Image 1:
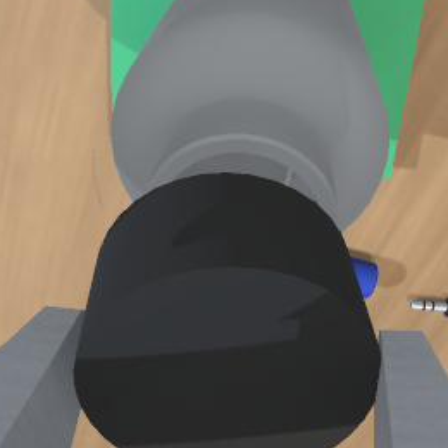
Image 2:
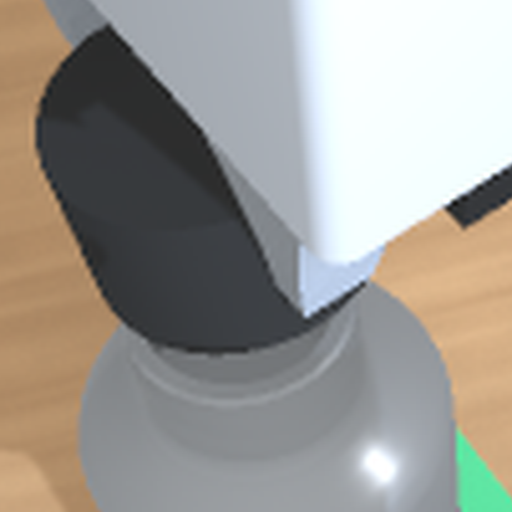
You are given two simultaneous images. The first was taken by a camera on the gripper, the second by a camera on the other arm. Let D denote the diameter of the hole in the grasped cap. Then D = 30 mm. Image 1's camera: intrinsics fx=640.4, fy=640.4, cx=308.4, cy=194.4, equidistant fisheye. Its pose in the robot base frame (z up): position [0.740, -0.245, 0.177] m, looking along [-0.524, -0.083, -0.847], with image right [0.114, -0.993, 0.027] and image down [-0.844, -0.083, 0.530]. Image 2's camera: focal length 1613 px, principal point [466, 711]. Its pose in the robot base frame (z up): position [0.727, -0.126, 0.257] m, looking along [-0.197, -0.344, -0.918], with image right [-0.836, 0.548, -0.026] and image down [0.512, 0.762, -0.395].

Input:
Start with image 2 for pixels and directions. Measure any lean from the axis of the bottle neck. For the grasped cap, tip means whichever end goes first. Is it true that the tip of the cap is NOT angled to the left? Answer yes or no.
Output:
yes
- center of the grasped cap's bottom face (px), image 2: [241, 235]
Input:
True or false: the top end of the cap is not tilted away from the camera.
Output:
False
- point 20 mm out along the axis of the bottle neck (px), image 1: [229, 319]
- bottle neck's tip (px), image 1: [239, 224]
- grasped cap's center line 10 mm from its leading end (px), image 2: [218, 168]
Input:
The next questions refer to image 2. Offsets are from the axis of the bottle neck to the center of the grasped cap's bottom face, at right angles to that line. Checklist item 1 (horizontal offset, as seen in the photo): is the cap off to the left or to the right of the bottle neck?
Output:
Right
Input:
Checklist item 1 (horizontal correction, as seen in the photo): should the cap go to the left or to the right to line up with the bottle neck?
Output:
Left
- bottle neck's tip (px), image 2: [237, 300]
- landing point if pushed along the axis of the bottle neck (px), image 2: [256, 301]
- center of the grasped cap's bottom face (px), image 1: [223, 285]
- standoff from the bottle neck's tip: 11.6 mm
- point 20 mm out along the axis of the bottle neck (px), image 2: [208, 182]
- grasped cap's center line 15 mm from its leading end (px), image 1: [227, 366]
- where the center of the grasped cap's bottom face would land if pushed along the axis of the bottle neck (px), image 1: [230, 233]
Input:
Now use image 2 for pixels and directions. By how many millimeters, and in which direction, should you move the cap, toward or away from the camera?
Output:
0.6 mm away from the camera
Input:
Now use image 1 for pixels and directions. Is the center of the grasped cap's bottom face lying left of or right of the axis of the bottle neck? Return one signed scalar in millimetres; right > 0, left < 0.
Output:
-1.2
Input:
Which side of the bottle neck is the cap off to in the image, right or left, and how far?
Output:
Left, 1.2 mm
